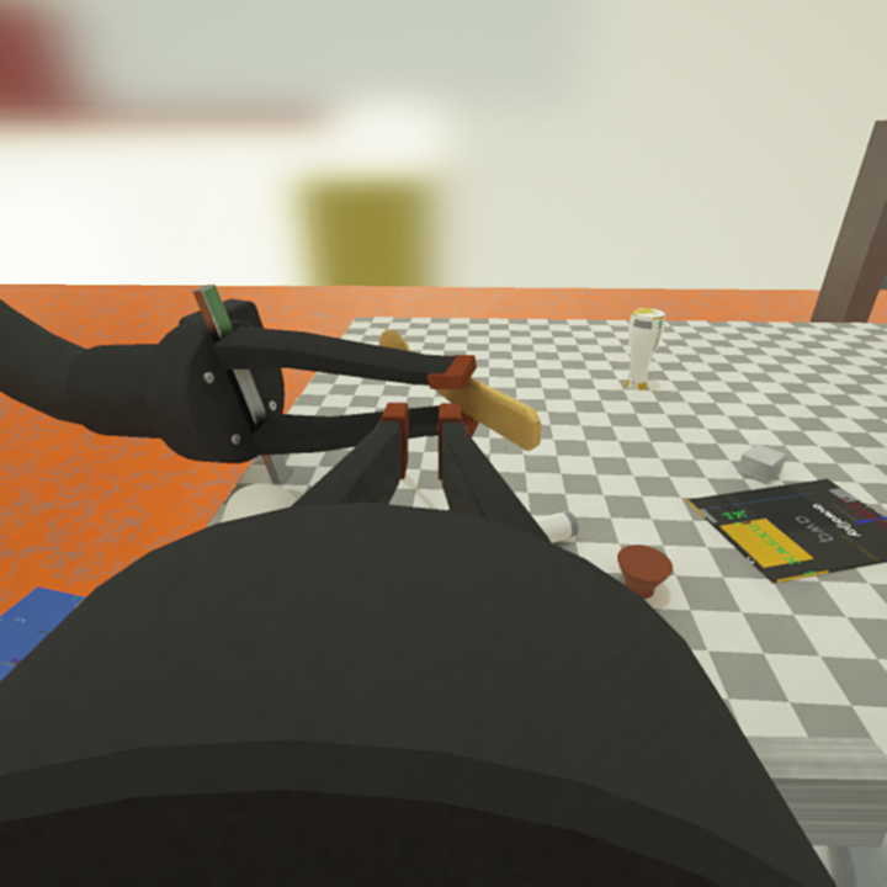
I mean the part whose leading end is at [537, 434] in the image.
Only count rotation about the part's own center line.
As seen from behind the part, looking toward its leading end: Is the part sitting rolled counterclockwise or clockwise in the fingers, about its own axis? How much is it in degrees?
counterclockwise, 8.8 deg
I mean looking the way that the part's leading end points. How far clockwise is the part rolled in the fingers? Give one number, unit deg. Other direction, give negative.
-8.8
